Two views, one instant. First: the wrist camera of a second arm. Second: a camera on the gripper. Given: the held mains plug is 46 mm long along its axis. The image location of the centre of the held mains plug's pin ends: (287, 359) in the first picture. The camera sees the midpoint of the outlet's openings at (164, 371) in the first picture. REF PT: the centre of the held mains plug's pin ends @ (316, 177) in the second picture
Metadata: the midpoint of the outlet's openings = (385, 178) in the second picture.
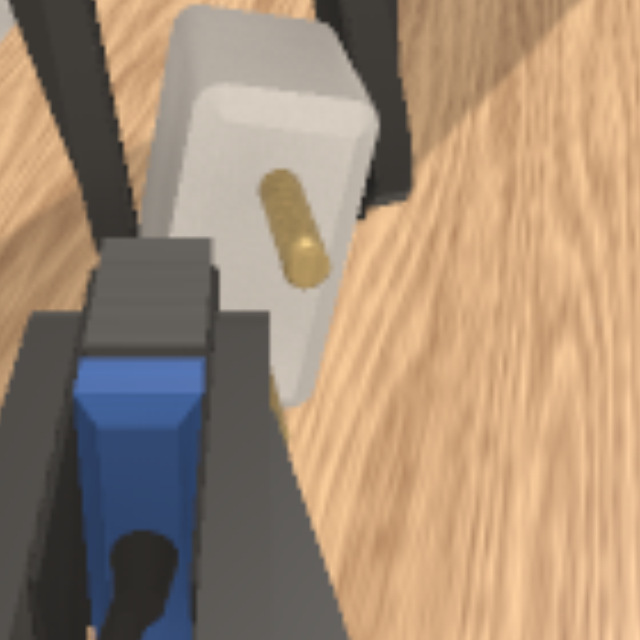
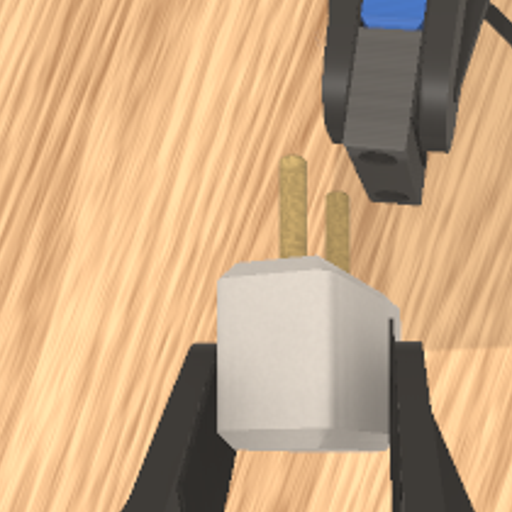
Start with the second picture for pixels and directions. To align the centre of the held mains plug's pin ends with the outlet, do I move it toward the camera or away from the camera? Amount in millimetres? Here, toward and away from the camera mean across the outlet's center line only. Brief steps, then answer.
The second picture: leading end at (316, 177), outlet at (385, 178)
The first picture: leading end at (287, 359), outlet at (164, 371)
Let g be the gap along the axis, d the offset away from the second picture's camera, and s the offset to the right in the second picture
s ≈ -11.5 mm
In the second picture it looks 1.3 mm out along the axis: 0.95 g + 0.3 d + 0.01 s = 1.3
In the first picture it looks 2.4 mm out along the axis: 0.54 g - 0.79 d - 0.28 s = 2.4
Solving: g = 1.0 mm, d = 1.7 mm
So: 1.7 mm toward
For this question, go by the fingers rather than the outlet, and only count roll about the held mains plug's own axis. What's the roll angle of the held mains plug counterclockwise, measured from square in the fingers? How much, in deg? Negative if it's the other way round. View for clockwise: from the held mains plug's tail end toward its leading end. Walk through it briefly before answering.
Across its leading end, its midline runs from (305, 178) to (328, 175)
Square in the fingers, that would run from (304, 177) to (328, 177)
So it's rolled about 19° counterclockwise
So: 19
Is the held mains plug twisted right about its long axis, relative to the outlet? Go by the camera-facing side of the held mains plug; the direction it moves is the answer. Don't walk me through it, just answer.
No
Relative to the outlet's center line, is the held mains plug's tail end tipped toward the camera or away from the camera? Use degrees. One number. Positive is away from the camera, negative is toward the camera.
-2
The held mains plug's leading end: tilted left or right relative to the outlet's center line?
Left
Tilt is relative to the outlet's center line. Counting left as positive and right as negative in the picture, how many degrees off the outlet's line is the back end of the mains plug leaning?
-8°
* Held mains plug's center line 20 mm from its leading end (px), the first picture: (258, 258)
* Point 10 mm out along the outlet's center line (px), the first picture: (170, 317)
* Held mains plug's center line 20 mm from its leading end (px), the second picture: (316, 294)
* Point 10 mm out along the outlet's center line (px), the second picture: (377, 237)
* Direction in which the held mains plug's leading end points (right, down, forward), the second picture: [-0.01, -1.00, 0.09]
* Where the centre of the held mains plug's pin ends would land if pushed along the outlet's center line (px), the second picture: (317, 171)
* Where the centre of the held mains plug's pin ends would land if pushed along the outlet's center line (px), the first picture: (287, 364)
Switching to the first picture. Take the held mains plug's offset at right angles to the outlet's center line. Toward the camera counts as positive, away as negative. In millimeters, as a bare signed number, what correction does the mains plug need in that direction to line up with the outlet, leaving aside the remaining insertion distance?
-1.4
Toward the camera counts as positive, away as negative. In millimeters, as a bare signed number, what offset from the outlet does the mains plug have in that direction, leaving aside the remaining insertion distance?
1.4
